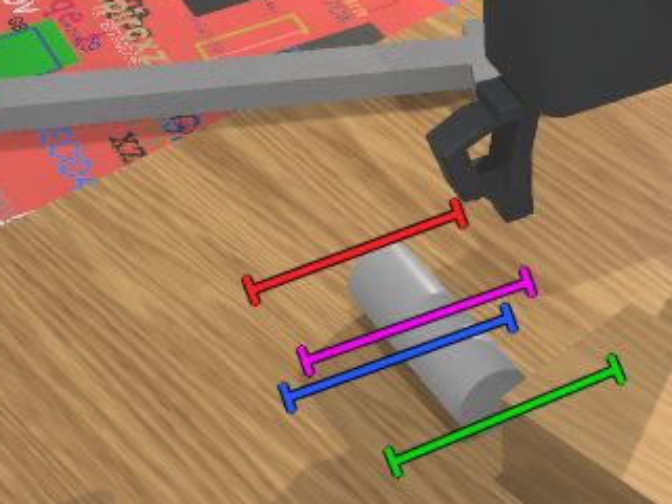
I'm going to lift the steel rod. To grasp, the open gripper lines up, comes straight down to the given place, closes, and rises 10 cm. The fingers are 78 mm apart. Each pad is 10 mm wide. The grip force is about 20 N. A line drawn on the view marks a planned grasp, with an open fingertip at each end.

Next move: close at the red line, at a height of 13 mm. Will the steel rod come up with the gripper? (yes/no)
no
